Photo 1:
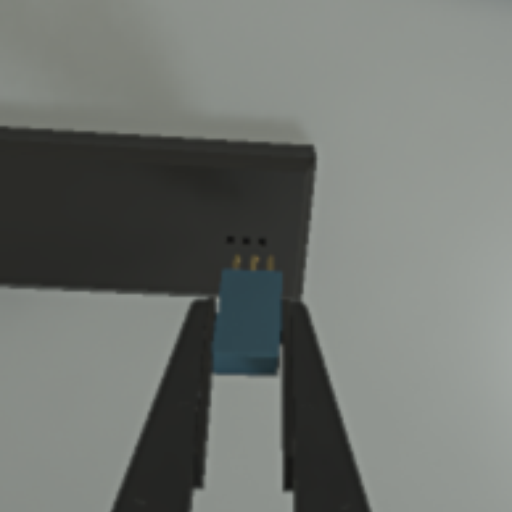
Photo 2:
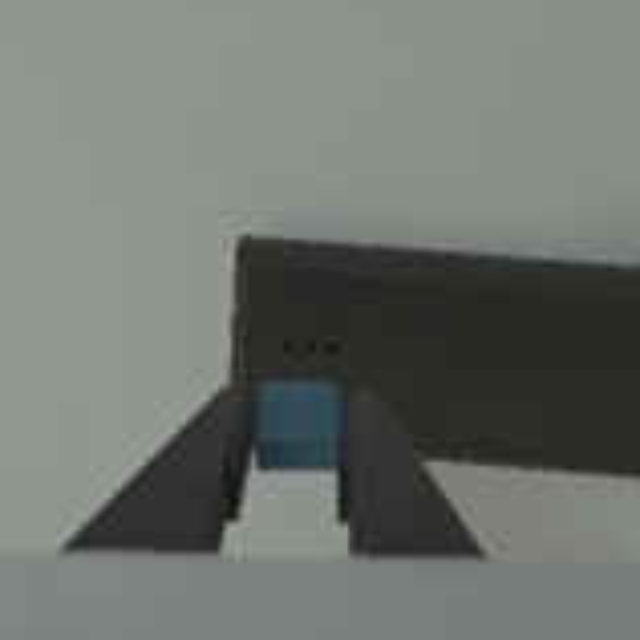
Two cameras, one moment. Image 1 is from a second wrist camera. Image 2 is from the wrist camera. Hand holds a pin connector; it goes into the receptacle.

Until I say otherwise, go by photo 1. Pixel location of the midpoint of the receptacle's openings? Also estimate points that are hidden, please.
(246, 241)
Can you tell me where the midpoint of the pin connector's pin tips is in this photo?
(254, 258)
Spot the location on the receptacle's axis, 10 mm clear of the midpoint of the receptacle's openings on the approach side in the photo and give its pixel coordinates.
(248, 272)
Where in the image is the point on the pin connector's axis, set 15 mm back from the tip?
(249, 315)
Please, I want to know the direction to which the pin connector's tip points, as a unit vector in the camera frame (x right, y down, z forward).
[0.03, -0.34, 0.94]
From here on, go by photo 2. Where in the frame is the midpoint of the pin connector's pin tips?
(298, 381)
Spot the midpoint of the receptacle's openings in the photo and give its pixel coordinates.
(311, 348)
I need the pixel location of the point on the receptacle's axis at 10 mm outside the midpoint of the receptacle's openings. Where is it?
(305, 376)
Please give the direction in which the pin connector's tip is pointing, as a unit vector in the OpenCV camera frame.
[0.01, -0.30, 0.95]
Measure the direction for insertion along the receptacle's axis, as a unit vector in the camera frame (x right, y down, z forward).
[0.09, -0.35, 0.93]
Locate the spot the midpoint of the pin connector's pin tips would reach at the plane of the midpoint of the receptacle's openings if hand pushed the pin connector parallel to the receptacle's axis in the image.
(303, 358)
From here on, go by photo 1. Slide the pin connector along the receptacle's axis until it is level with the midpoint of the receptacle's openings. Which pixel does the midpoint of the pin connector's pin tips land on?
(252, 233)
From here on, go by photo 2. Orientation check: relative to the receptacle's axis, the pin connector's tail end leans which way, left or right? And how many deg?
4 degrees right
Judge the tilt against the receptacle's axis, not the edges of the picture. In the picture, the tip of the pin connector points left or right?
left
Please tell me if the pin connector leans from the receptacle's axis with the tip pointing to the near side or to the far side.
far side
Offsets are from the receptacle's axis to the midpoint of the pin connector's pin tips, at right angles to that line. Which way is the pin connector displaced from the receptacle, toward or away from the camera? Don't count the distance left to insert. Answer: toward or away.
away
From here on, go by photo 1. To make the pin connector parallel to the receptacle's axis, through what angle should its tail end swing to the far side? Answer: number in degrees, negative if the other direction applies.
-3
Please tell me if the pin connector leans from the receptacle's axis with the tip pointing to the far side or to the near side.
near side
